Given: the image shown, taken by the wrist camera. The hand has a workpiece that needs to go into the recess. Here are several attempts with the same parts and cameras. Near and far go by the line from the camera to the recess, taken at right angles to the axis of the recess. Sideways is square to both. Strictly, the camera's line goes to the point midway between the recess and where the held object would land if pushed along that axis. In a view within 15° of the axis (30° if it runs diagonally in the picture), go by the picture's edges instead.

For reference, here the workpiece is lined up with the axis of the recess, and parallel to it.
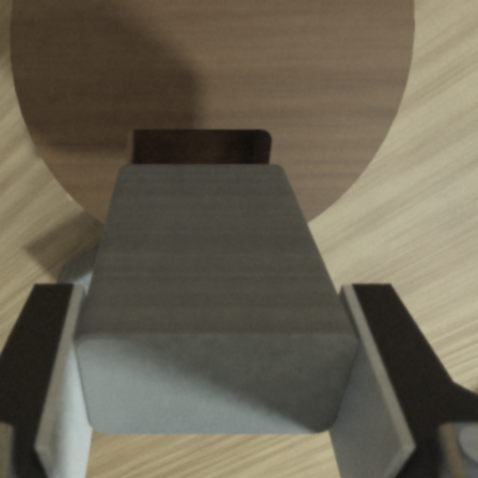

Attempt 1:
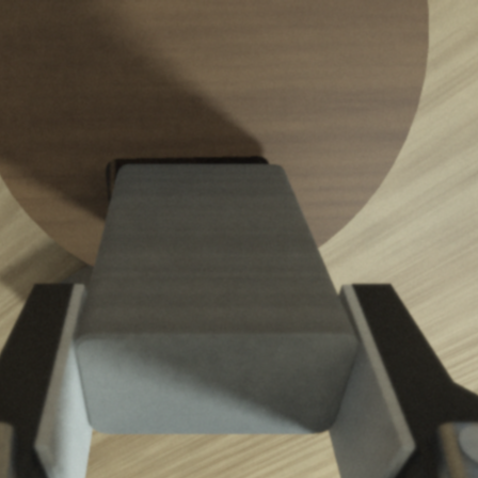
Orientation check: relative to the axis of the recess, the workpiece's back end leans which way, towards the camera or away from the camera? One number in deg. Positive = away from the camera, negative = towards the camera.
0
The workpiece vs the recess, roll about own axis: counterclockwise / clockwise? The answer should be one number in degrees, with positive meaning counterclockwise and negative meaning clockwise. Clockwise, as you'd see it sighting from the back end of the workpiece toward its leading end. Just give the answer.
0
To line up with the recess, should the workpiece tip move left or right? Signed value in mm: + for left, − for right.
3
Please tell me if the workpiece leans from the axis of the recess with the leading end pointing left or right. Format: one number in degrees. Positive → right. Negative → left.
3
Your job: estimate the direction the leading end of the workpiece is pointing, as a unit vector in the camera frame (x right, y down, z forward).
[0.00, -0.63, 0.78]

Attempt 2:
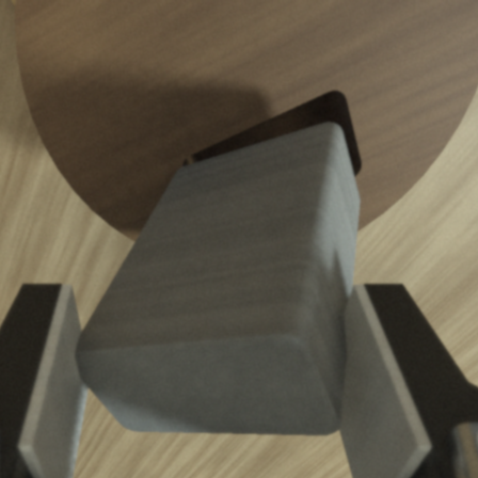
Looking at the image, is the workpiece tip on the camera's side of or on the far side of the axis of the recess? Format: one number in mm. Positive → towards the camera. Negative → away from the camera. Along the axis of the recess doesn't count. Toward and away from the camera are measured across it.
-1
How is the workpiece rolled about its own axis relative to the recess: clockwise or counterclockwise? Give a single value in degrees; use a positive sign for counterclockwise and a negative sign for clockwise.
0
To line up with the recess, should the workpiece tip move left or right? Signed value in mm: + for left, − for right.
-3
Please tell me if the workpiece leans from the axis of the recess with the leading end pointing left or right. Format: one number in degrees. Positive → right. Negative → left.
19
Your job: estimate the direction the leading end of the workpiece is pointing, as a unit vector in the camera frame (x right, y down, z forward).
[0.30, -0.69, 0.66]

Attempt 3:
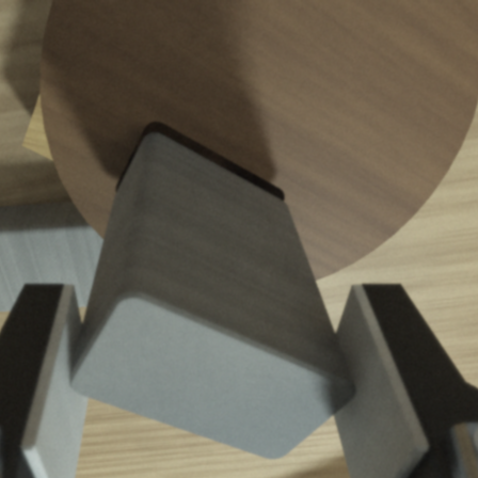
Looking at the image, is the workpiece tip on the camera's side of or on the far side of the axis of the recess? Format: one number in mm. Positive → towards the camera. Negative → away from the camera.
0
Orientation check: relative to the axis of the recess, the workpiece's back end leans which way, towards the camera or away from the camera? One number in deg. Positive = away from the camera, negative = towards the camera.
0
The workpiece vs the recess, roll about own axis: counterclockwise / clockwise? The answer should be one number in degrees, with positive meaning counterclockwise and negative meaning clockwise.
0
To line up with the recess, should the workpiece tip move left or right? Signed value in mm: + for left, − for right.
0
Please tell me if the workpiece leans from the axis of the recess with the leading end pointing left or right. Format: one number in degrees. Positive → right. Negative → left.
0
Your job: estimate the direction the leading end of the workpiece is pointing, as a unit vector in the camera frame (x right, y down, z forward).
[0.00, -0.63, 0.78]

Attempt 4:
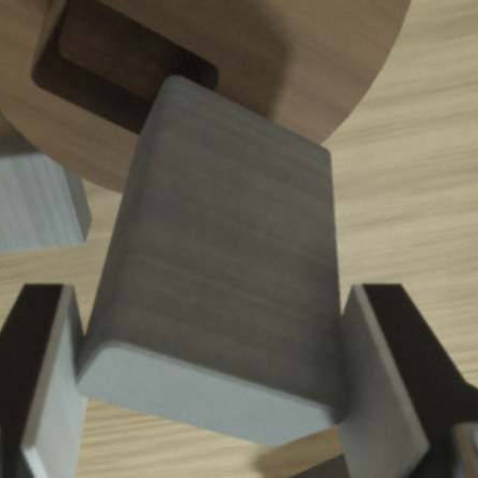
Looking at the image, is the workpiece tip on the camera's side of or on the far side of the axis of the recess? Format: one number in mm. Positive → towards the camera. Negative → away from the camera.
-11
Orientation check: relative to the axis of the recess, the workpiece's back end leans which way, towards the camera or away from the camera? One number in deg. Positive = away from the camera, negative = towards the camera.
19
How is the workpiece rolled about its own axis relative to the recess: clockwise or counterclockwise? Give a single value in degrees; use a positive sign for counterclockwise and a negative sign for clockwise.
1
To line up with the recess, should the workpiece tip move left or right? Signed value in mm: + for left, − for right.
24
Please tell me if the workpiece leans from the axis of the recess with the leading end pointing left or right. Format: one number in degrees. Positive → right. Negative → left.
7
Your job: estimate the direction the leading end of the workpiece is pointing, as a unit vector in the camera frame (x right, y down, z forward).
[0.13, -0.84, 0.53]

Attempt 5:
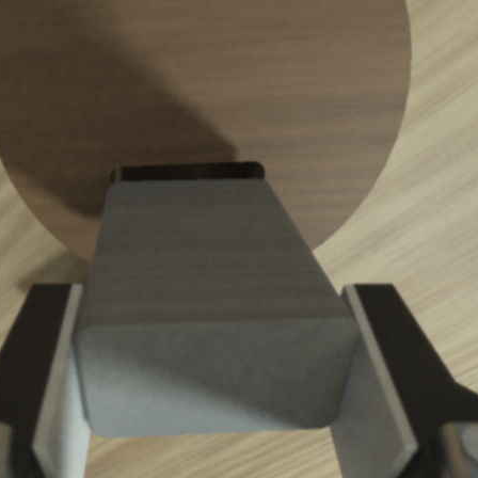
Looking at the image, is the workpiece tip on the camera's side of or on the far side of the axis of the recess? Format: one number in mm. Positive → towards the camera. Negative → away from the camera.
0
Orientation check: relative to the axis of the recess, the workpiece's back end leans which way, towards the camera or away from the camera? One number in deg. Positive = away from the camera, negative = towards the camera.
-3
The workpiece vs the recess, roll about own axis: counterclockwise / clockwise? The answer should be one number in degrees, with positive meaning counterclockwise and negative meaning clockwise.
-2
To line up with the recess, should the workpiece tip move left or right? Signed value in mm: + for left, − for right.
0
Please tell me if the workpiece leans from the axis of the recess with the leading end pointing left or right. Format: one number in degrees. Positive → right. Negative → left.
-2
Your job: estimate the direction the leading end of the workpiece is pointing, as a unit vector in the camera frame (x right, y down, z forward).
[-0.05, -0.55, 0.83]

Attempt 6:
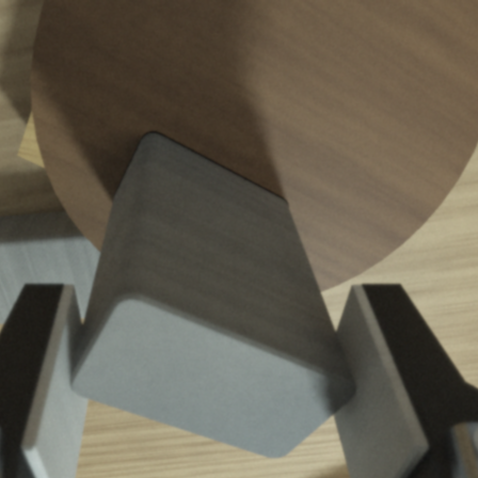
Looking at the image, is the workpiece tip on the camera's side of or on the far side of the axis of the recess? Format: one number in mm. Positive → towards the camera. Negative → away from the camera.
0
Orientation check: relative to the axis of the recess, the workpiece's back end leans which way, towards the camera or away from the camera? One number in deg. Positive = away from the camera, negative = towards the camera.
0
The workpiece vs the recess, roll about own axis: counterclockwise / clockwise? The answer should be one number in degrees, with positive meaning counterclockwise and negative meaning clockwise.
0
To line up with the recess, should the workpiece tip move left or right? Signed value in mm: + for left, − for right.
0
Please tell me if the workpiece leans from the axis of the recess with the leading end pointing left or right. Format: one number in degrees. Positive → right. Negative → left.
0
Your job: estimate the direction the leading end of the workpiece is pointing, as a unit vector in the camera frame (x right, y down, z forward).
[0.00, -0.63, 0.78]

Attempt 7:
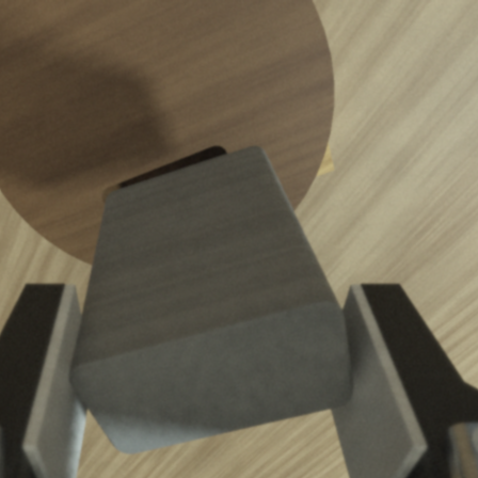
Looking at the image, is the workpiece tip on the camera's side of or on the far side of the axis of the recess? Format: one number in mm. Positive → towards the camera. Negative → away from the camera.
11
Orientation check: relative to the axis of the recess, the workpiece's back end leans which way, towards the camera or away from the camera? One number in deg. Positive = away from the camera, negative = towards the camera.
0
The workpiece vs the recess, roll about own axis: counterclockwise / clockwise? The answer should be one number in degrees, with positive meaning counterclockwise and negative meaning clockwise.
-4
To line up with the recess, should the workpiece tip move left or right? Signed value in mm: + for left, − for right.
6
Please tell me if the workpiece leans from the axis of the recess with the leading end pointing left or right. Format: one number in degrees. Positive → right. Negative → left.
-2
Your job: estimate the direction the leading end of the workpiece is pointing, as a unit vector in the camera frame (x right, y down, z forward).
[-0.03, -0.61, 0.79]
